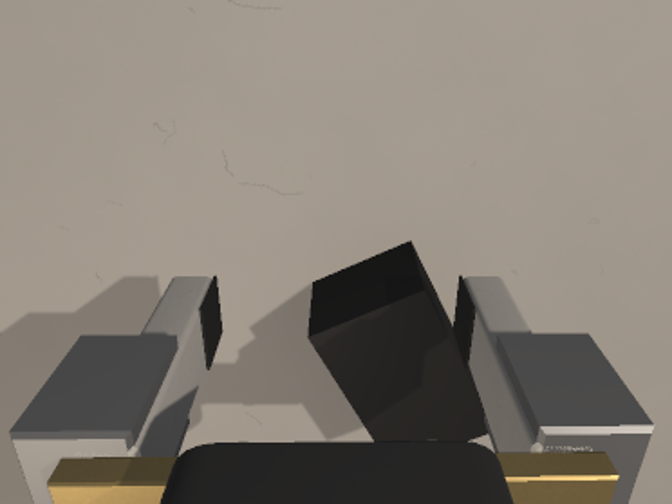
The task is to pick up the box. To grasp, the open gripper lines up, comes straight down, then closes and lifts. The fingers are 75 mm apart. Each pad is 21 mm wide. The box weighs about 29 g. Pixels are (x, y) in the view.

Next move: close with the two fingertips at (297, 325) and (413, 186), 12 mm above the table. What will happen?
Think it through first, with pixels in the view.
Way in: clear.
The fingers overlap it by 23 mm from their tips.
They meet a corner or a slope.
That's too steep for friction to hold.
Answer: It slips out as the fingers close.
